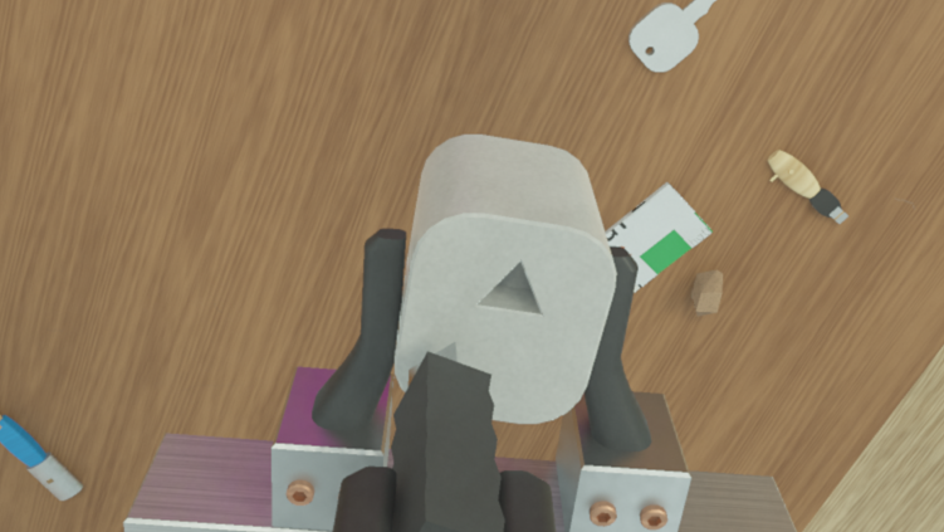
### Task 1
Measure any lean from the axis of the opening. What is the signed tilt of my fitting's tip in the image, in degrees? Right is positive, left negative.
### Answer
-2°

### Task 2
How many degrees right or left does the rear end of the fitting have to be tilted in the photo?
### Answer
2° left.

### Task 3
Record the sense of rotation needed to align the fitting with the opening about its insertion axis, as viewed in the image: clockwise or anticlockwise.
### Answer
anticlockwise

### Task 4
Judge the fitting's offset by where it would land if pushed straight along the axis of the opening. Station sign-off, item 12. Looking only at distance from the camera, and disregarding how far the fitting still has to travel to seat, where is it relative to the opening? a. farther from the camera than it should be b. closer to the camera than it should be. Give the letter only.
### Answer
a

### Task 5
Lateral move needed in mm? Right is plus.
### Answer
9.8 mm

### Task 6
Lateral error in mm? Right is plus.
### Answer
-9.8 mm
